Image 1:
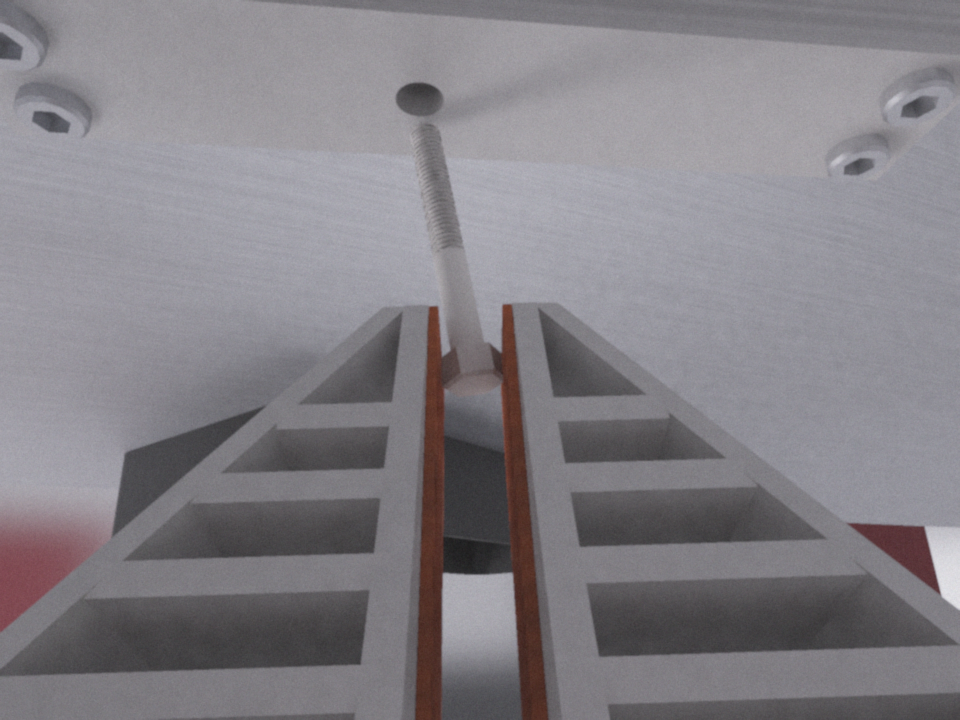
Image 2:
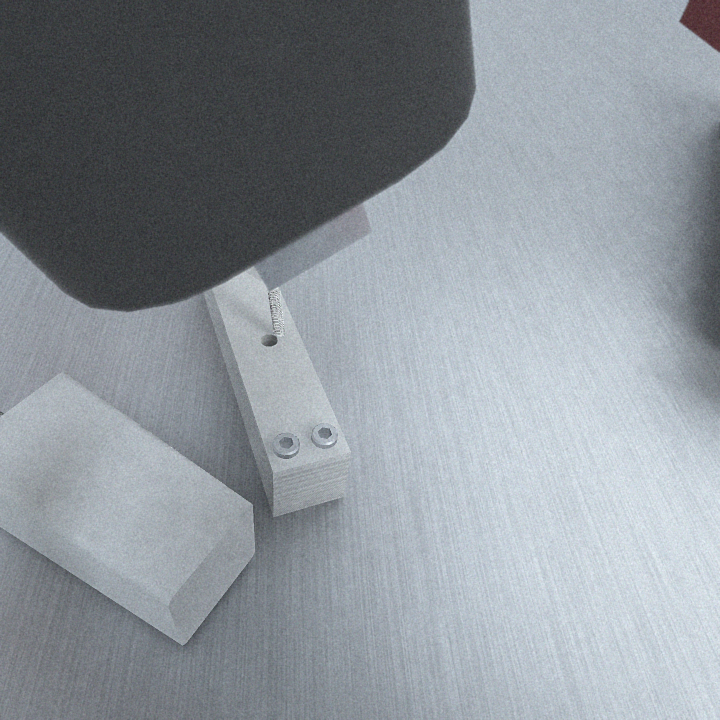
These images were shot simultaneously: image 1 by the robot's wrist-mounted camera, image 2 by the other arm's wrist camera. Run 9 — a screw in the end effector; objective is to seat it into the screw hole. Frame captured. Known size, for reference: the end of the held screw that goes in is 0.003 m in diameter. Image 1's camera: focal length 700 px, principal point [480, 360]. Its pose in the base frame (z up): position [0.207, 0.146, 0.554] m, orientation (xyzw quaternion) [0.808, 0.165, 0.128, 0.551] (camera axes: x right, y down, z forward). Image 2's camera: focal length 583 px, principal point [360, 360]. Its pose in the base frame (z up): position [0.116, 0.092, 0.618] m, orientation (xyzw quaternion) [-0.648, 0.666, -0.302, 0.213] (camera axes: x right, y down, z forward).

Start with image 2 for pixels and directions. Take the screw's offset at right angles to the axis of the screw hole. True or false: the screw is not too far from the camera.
False

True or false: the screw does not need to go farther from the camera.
True

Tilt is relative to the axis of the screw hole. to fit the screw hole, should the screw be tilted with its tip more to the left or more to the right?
left

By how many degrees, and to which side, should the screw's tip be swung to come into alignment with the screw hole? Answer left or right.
6 degrees, left

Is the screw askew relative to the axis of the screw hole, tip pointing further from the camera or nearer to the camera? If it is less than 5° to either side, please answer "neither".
nearer

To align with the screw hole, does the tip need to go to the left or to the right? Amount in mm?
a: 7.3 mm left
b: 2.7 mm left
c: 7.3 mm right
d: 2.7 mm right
b

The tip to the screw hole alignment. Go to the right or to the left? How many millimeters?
left, 2.7 mm
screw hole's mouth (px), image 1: [419, 99]
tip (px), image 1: [424, 132]
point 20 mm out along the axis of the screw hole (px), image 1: [418, 292]
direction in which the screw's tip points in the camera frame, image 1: [-0.19, -0.90, 0.40]
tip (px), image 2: [279, 333]
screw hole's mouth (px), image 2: [269, 340]
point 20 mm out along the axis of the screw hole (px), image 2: [268, 281]
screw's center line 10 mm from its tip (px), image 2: [275, 302]
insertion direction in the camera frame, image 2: [-0.11, 0.68, 0.73]
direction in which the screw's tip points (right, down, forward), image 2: [0.02, 0.76, 0.65]
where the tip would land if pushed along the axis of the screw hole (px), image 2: [279, 336]
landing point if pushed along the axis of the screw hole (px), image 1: [424, 121]

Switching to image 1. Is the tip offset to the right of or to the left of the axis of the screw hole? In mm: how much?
right, 0.4 mm

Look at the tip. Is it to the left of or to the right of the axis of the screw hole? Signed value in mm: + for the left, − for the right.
-0.4
